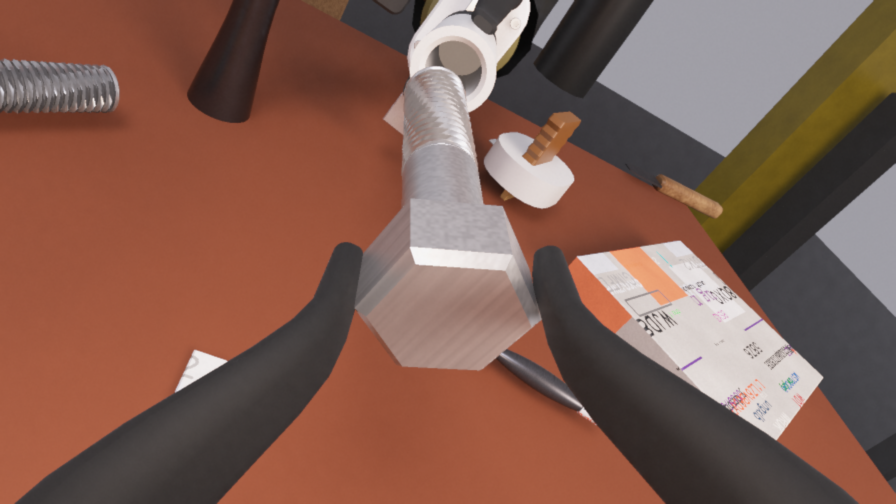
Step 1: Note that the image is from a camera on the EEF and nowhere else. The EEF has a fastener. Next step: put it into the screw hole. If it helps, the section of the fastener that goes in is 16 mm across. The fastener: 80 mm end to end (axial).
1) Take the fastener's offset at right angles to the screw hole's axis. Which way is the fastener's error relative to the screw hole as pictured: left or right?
Left
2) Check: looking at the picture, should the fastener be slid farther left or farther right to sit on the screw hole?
Farther right
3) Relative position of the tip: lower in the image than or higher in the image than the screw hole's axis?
lower
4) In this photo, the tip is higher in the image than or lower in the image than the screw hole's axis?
lower
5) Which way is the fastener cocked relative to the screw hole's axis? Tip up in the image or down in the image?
up
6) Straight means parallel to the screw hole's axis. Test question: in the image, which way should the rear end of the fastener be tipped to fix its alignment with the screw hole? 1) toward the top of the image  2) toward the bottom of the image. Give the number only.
1
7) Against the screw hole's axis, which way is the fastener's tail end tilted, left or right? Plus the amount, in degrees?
7 degrees right
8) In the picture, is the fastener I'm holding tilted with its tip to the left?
Yes
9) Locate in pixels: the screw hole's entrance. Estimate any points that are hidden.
(452, 71)
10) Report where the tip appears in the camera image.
(434, 94)
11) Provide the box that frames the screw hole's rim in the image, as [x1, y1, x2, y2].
[424, 41, 481, 101]
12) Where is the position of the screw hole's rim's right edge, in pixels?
(481, 72)
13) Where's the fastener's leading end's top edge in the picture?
(434, 67)
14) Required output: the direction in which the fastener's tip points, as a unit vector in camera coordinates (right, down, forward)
[-0.05, -0.63, 0.77]
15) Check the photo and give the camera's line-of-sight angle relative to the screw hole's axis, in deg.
10
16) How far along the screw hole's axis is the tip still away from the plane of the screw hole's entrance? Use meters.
Hard to tell when looking along the axis: roughly 0.0090 to 0.0280 m. A side view would settle it.
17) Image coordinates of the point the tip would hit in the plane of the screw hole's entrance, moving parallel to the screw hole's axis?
(442, 79)
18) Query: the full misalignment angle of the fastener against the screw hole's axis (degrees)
15
